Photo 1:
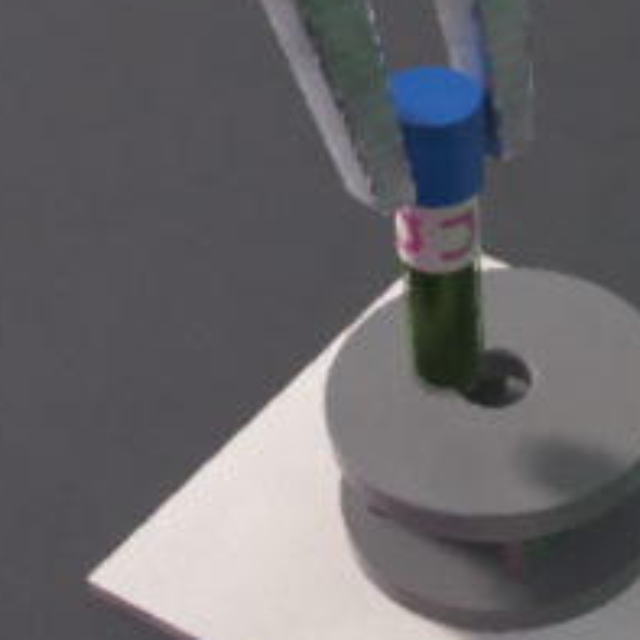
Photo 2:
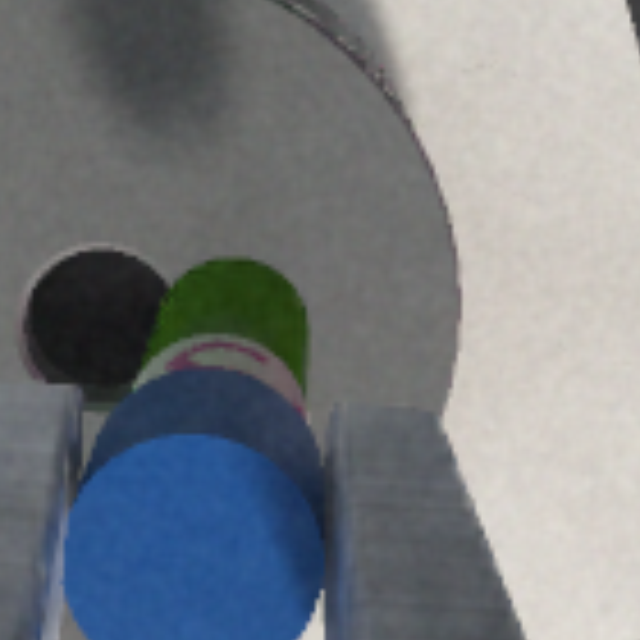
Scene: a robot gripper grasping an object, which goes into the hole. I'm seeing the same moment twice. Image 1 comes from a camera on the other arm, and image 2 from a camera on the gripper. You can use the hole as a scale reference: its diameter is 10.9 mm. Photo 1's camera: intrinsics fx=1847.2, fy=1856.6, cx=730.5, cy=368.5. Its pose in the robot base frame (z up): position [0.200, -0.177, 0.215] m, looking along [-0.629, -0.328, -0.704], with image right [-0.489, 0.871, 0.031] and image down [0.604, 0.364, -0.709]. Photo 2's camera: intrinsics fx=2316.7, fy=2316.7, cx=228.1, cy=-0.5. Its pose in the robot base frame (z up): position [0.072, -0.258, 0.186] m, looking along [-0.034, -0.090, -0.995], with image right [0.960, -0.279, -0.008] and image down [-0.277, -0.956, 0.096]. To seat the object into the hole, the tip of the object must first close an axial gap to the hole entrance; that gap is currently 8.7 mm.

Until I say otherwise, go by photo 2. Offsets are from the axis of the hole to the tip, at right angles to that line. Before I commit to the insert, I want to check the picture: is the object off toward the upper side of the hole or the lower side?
It's off toward the upper side in the picture.

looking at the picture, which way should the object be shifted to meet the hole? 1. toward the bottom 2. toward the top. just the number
1

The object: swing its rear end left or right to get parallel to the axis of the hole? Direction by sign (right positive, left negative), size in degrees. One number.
2

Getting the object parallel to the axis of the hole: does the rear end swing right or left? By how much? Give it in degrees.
Right, 2°
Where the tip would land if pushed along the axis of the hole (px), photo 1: (452, 417)
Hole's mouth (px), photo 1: (495, 377)
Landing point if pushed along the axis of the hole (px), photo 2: (234, 300)
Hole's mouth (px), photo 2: (101, 328)
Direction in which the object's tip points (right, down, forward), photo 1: [-0.06, 0.73, 0.69]
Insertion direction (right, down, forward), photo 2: [0.01, -0.10, 1.00]
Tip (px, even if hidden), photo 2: (233, 330)
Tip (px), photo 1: (447, 373)
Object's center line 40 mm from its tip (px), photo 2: (198, 526)
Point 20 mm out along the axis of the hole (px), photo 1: (486, 272)
